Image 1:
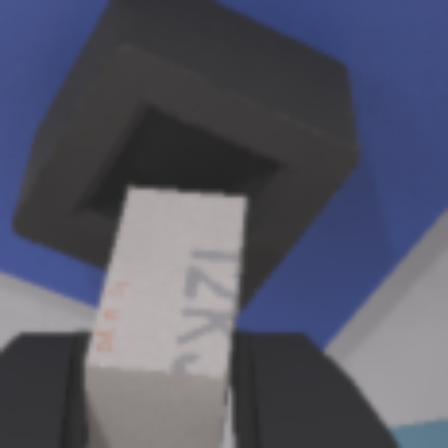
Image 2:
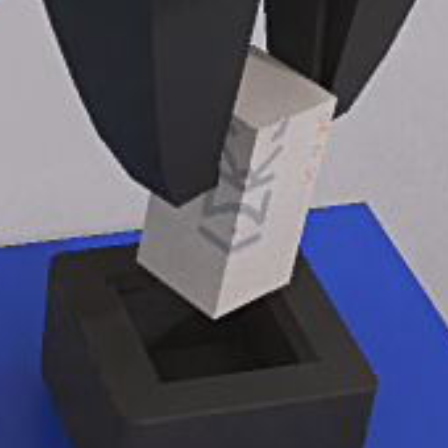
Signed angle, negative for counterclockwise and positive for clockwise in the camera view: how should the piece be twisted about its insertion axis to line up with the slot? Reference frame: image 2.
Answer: 26°
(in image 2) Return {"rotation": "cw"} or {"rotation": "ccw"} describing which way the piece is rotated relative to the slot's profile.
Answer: {"rotation": "ccw"}
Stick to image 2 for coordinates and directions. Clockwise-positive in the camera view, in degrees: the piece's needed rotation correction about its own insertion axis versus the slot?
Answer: 26°
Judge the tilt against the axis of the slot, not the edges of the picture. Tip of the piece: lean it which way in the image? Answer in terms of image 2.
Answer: Right
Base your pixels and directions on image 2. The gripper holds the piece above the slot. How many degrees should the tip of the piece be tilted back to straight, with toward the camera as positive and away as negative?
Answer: -2°
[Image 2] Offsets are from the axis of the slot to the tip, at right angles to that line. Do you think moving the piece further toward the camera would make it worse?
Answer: Yes
